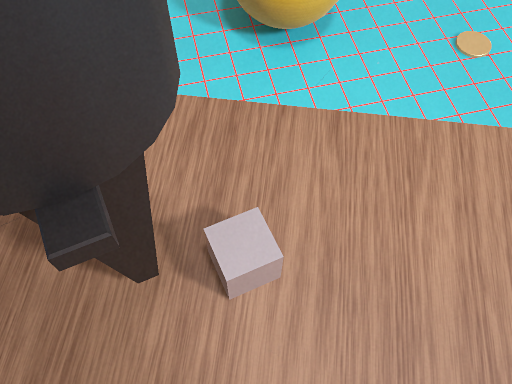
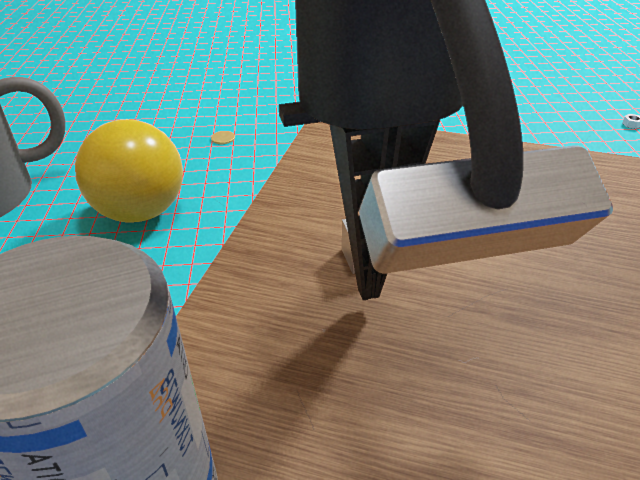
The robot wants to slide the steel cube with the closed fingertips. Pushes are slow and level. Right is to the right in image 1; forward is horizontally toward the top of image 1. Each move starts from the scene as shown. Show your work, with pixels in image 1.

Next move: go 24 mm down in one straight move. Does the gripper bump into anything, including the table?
Path of the gripper's tip: (144, 269) to (155, 287)
Height above the table: 10 mm to -15 mm
After 10 mm, a finger hits the table at (139, 278).
Answer: Yes.

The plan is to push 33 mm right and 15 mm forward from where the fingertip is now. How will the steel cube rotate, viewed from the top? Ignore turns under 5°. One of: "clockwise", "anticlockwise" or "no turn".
Center of mass: (243, 253)
Path: (144, 269) to (225, 236)
Looking along the push, its line passes 11 mm left of the center of mass.
Pushing on the left turns it clockwise.
Answer: clockwise

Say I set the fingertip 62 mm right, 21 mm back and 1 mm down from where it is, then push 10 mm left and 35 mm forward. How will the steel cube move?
Center of mass: (243, 253)
Path: (297, 322) to (270, 239)
Looking along the push, its line passes 13 mm right of the center of mass.
Pushing on the right turns it counterclockwise.
Answer: It slides, and turns counterclockwise by about 55° (seen from above).

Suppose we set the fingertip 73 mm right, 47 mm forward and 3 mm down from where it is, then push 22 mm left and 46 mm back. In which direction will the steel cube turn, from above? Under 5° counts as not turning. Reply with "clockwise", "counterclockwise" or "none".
Center of mass: (243, 253)
Path: (315, 176) to (268, 269)
Looking along the push, its line passes 12 mm left of the center of mass.
Pushing on the left turns it clockwise.
Answer: clockwise

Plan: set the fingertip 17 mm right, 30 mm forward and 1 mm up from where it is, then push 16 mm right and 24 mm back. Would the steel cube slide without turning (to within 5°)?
Center of mass: (243, 253)
Path: (190, 204) to (225, 256)
Looking along the push, its line passes 6 mm right of the center of mass.
Pushing on the right turns it counterclockwise.
Answer: No.
